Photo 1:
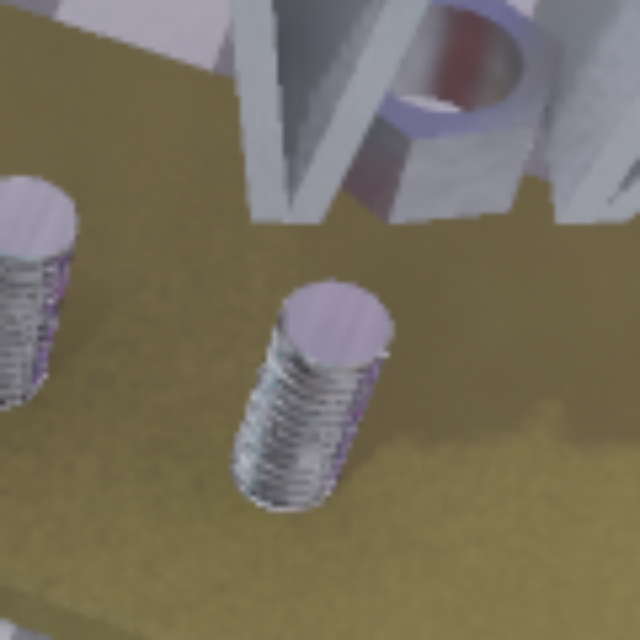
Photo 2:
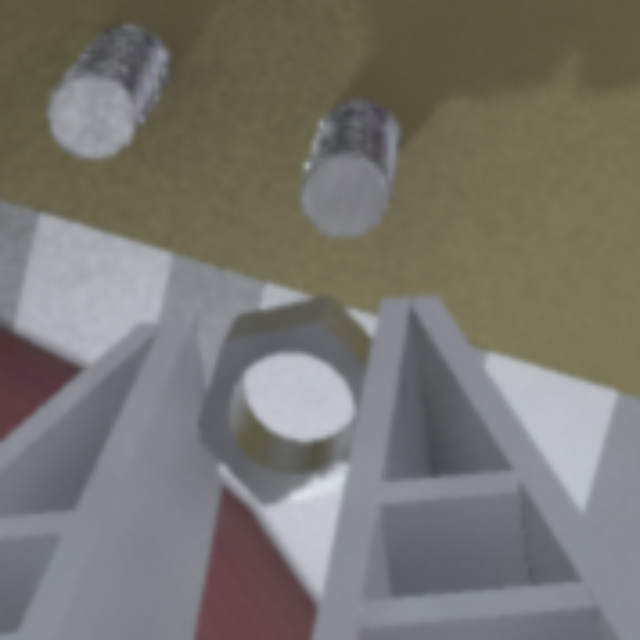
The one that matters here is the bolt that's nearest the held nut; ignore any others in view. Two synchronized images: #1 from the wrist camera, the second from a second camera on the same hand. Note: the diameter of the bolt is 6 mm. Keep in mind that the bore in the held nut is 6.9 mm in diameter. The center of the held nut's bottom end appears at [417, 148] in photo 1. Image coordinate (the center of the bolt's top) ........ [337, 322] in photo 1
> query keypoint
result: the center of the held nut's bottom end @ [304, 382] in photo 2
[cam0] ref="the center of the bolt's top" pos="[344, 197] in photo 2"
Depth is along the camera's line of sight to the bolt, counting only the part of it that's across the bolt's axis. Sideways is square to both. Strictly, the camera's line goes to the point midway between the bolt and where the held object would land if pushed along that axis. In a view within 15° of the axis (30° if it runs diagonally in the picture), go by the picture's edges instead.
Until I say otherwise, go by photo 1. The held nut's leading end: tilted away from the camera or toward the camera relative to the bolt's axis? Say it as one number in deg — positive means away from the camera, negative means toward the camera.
-4
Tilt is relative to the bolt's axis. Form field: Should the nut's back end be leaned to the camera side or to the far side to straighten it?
The back end should be leaned 4° to the camera side.
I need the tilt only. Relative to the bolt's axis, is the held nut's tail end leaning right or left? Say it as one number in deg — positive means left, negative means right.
+3
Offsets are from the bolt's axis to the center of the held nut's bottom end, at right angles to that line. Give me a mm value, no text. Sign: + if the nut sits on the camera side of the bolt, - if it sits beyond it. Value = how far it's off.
4.8
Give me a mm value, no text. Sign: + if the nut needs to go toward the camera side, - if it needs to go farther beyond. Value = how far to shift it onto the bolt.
-4.8
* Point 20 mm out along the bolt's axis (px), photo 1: [445, 31]
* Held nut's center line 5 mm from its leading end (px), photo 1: [444, 59]
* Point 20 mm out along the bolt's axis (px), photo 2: [311, 320]
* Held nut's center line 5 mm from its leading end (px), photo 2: [292, 413]
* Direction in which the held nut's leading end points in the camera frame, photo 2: [0.01, -0.11, 0.99]
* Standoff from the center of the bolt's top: 17.6 mm
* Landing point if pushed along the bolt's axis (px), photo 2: [334, 266]
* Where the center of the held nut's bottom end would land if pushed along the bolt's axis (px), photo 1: [323, 396]
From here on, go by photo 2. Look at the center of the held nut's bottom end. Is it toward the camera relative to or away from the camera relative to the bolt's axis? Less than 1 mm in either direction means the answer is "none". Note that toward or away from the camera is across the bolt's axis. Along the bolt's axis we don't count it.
Away
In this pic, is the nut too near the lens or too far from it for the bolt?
Too far
